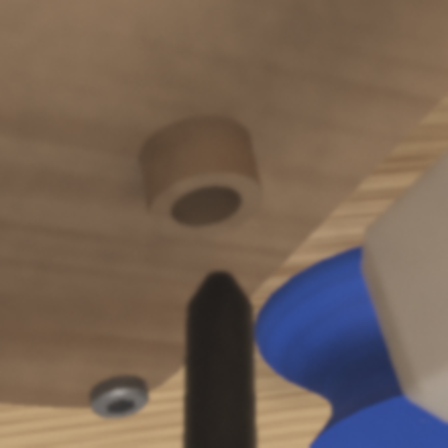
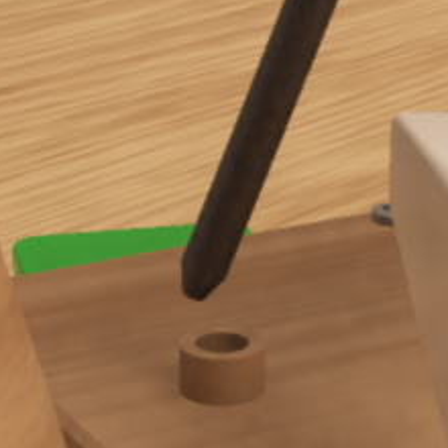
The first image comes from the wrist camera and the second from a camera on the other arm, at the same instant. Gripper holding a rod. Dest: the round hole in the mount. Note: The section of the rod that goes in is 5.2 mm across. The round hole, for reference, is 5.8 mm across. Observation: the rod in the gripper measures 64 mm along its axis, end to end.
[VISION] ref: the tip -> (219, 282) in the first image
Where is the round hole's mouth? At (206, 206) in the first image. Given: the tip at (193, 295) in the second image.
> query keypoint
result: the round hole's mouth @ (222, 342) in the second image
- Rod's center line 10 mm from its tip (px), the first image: (219, 380)
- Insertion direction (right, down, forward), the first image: [-0.19, -0.69, 0.70]
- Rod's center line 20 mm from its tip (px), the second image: (260, 127)
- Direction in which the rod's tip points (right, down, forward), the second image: [-0.36, 0.89, 0.28]
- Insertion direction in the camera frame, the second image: [-0.01, 0.95, 0.30]
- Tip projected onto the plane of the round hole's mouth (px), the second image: (193, 336)
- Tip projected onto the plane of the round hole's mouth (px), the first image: (209, 229)

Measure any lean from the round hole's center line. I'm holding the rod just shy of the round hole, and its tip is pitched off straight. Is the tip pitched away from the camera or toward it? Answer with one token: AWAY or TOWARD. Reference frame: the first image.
AWAY

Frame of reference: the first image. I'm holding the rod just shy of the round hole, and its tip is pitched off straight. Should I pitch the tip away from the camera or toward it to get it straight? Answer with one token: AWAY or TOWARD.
TOWARD

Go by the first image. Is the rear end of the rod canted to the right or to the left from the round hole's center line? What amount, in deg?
8 deg left

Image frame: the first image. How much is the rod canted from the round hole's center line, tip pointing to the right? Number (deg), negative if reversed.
+8

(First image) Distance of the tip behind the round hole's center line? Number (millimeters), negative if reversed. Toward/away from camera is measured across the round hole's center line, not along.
+3.5

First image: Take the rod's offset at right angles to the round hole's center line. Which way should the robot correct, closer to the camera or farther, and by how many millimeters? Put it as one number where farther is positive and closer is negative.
-3.5 mm

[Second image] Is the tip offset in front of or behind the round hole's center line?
Behind
